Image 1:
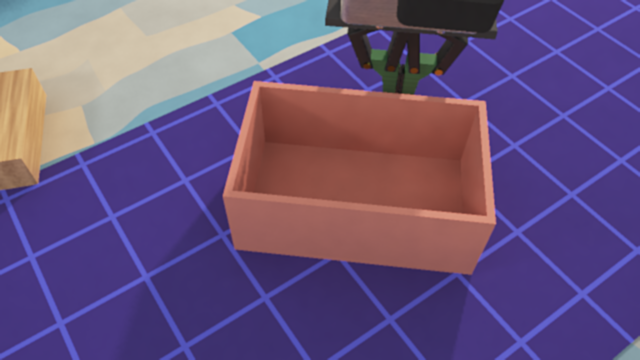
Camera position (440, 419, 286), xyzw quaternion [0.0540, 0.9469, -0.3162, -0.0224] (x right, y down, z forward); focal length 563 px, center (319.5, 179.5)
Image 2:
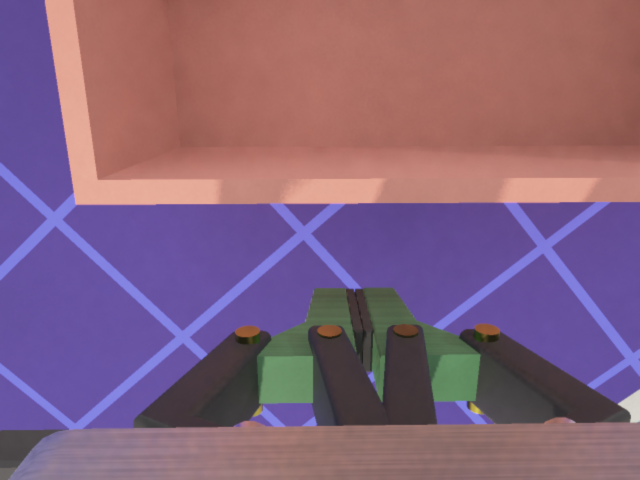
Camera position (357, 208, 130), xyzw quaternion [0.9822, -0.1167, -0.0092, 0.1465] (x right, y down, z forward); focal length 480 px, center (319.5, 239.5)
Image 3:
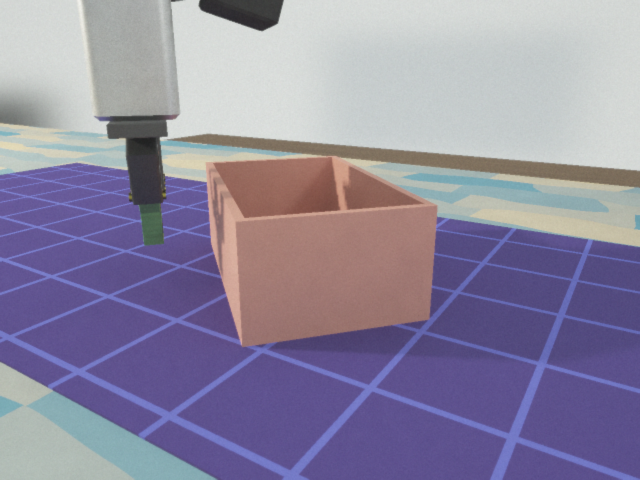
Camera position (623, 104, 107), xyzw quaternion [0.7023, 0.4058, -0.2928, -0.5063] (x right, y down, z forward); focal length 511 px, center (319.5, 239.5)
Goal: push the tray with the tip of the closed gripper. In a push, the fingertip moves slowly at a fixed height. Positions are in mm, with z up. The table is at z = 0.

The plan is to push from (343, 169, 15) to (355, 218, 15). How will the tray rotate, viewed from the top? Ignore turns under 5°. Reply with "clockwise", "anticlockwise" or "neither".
clockwise
